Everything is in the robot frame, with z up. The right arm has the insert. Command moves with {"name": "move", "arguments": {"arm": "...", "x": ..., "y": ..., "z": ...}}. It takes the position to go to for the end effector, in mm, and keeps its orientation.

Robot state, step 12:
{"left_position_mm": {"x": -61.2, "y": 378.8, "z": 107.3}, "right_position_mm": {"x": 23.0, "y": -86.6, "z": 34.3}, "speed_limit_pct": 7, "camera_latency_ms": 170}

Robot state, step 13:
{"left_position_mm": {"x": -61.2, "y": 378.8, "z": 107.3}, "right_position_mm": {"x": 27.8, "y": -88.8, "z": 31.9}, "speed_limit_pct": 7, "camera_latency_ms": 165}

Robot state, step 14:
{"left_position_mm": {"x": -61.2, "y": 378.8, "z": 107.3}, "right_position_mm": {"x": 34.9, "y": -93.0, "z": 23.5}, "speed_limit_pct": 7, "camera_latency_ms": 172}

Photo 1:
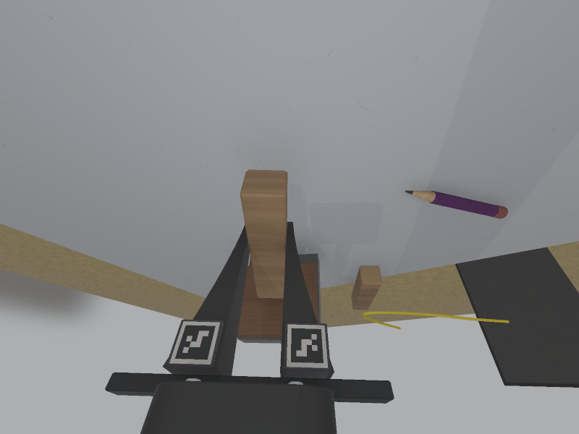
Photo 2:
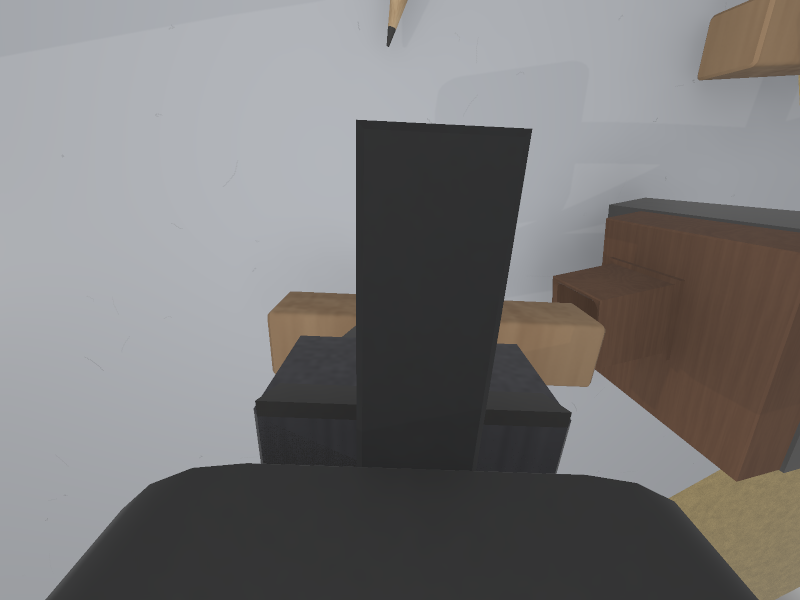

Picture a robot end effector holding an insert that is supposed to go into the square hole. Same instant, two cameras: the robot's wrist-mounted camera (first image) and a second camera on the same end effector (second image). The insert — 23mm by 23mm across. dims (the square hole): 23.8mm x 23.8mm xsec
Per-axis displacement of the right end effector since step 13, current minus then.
{"x": 7.1, "y": -4.2, "z": -8.4}
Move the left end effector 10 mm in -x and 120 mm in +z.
{"name": "move", "arguments": {"arm": "left", "x": -71.2, "y": 378.8, "z": 227.3}}
